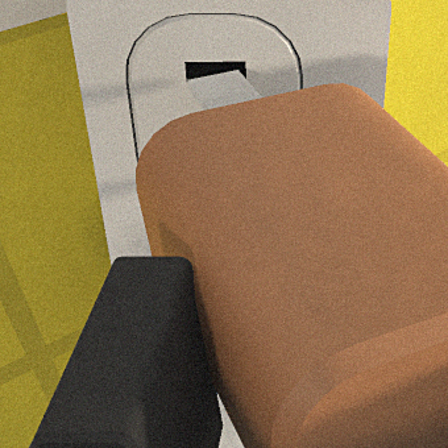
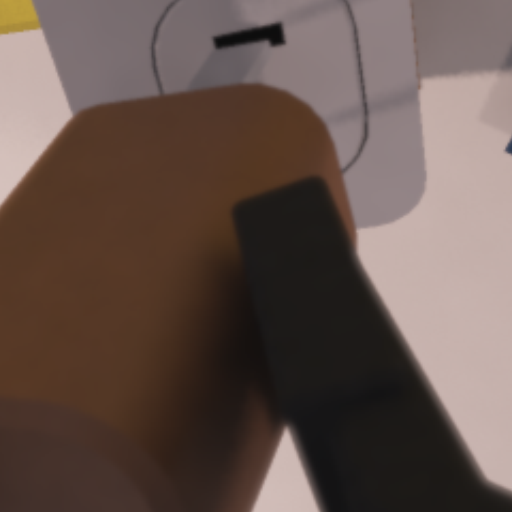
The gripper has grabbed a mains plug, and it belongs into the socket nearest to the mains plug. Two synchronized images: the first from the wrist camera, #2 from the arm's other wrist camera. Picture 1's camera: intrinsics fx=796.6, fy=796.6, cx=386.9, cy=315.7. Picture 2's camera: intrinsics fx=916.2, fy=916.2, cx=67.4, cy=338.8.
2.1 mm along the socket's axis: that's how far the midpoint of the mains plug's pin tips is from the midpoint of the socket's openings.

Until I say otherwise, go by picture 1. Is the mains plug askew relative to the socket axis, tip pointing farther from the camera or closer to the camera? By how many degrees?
Closer, 1°
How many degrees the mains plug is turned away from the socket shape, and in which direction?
4° counterclockwise
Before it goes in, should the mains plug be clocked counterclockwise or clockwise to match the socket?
clockwise
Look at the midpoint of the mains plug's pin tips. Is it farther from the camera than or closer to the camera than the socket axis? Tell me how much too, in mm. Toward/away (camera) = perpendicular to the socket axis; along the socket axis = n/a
0.0 mm
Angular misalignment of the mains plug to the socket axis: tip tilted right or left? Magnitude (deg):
Left, 15°
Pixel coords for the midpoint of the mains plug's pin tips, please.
(219, 127)
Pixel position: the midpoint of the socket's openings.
(219, 119)
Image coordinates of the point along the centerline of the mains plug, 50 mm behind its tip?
(409, 379)
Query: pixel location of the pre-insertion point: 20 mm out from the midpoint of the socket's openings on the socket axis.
(230, 200)
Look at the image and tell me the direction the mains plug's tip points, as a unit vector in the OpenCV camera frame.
[-0.46, -0.59, 0.66]
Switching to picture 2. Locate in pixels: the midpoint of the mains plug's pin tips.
(259, 103)
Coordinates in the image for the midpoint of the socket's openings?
(260, 93)
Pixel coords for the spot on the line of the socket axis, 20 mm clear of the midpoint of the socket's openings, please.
(247, 196)
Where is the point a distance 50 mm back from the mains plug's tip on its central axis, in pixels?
(54, 449)
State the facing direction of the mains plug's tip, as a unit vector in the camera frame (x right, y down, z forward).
[0.44, -0.68, 0.59]
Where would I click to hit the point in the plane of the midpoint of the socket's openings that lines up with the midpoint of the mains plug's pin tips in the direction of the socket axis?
(260, 93)
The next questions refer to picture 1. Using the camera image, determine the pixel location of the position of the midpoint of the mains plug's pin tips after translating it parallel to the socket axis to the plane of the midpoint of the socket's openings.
(218, 119)
